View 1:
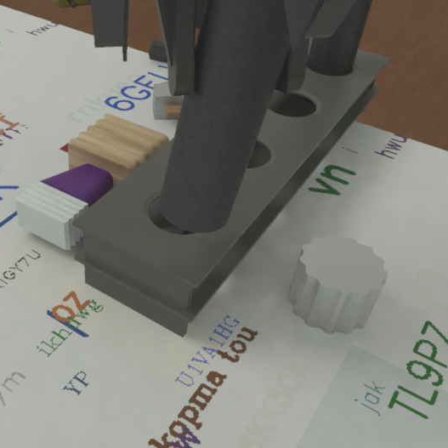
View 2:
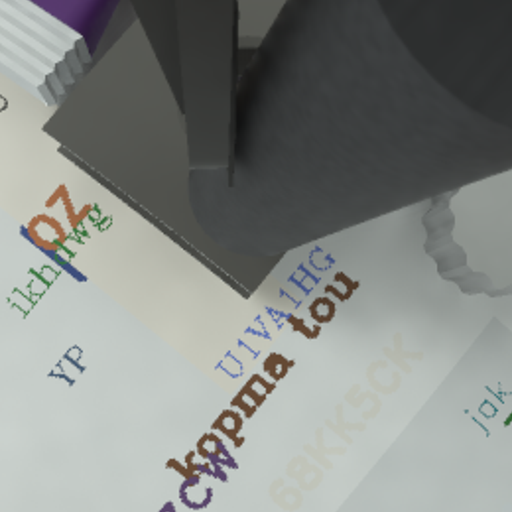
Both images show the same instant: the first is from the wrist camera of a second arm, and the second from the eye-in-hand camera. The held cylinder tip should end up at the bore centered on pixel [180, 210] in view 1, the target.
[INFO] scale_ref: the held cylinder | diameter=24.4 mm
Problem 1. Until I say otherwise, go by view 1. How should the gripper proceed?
Swing the held cylinder's top 7° left, pivoting on its tip. Shift the held cylinder 5 mm left and 22 mm farther from the camera. Then slide it straight in.
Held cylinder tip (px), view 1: (193, 208)
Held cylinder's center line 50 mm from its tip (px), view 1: (232, 76)
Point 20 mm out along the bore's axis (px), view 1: (185, 169)
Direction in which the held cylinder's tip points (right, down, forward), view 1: [-0.12, 0.72, 0.68]
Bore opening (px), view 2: (249, 102)
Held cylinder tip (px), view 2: (257, 188)
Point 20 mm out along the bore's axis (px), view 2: (256, 70)
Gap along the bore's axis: 20 mm
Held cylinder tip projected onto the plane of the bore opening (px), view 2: (250, 207)
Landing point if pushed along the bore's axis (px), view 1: (188, 249)
